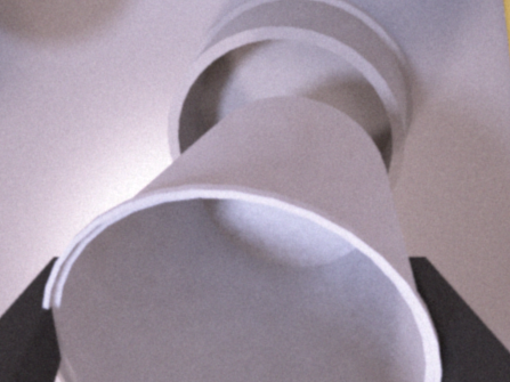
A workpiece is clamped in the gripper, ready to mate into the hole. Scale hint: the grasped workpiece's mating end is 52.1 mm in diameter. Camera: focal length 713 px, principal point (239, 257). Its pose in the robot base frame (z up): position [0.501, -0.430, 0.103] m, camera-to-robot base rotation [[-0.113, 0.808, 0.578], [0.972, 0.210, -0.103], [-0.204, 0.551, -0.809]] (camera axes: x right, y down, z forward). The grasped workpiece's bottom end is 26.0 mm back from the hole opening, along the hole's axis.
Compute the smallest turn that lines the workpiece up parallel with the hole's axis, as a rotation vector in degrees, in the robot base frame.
[0, 0, 0]
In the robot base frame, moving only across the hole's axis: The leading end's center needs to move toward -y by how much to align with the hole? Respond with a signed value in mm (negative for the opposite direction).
6.0
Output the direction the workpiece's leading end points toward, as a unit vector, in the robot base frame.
[0.00, 0.00, -1.00]
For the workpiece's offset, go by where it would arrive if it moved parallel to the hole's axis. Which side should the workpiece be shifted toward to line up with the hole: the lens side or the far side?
the far side
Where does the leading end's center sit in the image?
(289, 188)
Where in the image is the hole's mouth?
(282, 147)
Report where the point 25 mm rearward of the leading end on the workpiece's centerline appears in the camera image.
(274, 236)
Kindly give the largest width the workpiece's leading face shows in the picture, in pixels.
193
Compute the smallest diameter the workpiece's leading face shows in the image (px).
168
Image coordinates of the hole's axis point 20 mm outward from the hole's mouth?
(271, 177)
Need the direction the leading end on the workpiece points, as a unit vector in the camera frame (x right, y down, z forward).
[0.21, -0.55, 0.81]
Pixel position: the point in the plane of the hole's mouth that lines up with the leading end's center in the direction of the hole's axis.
(302, 147)
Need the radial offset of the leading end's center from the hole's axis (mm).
6.1
